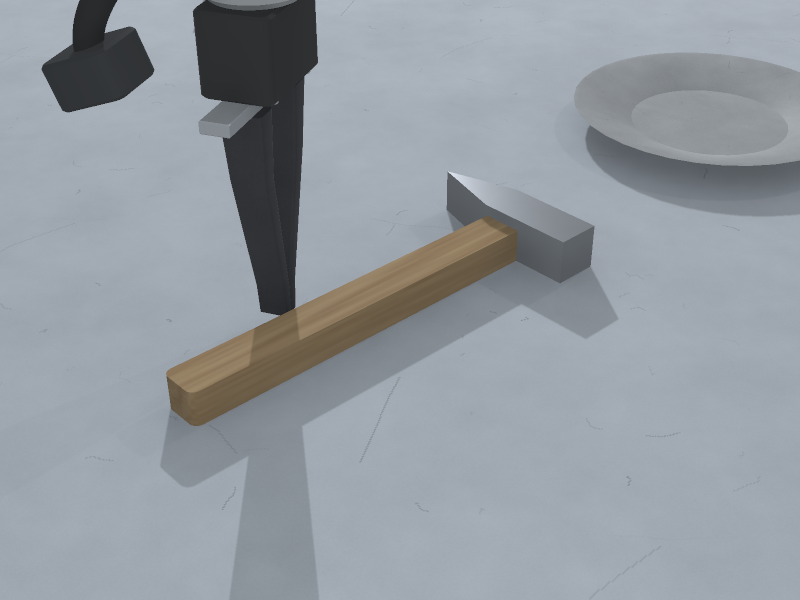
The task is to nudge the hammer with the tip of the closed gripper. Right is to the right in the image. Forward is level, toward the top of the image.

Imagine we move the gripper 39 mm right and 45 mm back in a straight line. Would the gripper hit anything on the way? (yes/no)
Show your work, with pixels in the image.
Path of the gripper's tip: [278, 308] to [357, 364]
Height above the table: 9 mm to 9 mm
After 7 mm, a finger hits the hammer at [294, 309].
Answer: yes
